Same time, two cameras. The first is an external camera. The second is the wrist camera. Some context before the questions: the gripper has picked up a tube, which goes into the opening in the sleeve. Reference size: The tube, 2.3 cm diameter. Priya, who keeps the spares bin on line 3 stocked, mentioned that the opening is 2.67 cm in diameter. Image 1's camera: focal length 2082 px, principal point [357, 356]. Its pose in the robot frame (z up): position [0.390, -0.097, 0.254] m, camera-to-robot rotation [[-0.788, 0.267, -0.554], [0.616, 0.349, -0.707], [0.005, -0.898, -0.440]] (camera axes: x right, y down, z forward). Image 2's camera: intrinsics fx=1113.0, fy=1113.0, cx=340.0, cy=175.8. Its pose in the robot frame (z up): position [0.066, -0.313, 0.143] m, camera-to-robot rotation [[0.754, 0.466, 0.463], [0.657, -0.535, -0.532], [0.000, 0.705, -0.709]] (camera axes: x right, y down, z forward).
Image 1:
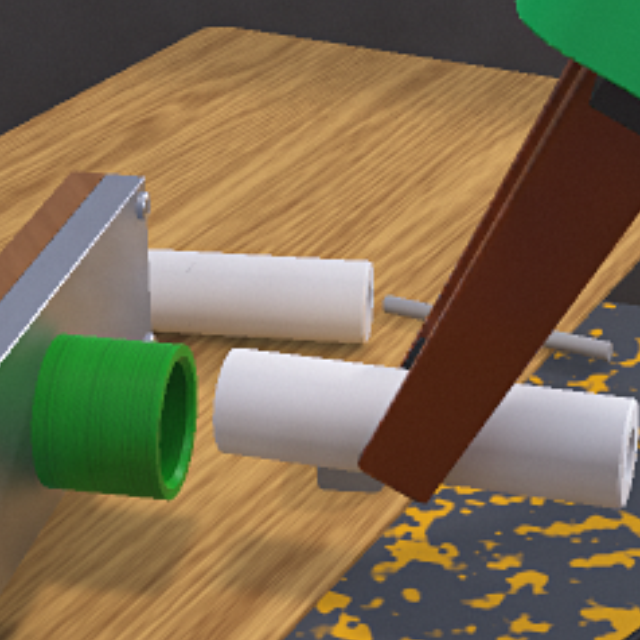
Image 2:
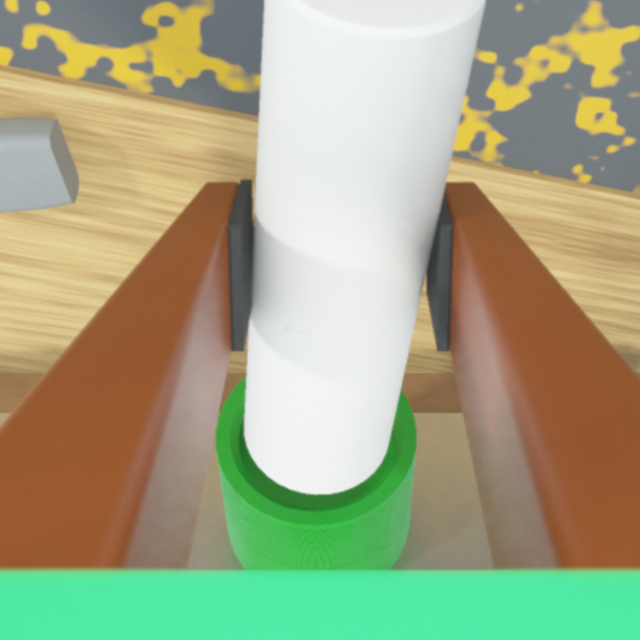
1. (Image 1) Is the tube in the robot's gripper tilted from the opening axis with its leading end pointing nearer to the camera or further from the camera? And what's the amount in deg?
4 degrees further
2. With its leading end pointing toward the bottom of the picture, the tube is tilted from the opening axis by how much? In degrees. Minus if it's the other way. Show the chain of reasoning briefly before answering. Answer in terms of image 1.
Leading end at [230, 400]
50 mm back along its center line: [454, 430]
If it were straight, that would be at [458, 421]
The difference has a component of 9.3 px toward the bottom of the picture
At about 4.72 px/mm, that's 9.3 / 4.72 = 2.0 mm
Its rear end leans asin(2.0 / 50) = 2° that way, so its leading end points toward the top of the picture
So: -2
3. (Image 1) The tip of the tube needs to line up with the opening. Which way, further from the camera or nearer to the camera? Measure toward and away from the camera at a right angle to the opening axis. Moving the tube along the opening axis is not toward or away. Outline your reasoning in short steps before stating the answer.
Image 1: leading end at [230, 400], opening at [177, 422]
Image 2: leading end at [317, 428], opening at [316, 432]
Let g be the gap along the axis, d the offset away from image 1's camera, and s the offset downward in image 1
s ≈ -5.9 mm
In image 1 it looks 11.0 mm out along the axis: 0.97 g + 0.25 d = 11.0
In image 2 it looks 0.2 mm across the axis (right is positive): -0.86 d + 0.51 s = 0.2
Solving: g = 12.3 mm, d = -3.7 mm
So: further
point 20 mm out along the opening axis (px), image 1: [266, 431]
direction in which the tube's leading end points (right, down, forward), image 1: [-0.96, -0.12, 0.25]
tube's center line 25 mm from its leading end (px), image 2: [329, 332]
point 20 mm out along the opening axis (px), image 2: [314, 362]
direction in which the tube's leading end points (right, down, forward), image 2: [-0.09, 0.70, 0.70]
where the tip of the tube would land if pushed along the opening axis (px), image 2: [318, 468]
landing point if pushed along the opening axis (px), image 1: [176, 395]
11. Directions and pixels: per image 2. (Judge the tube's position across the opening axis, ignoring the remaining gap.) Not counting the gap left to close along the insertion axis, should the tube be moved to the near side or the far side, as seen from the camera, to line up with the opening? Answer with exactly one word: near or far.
far
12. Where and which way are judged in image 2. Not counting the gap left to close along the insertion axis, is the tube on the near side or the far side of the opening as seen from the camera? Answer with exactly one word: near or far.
near
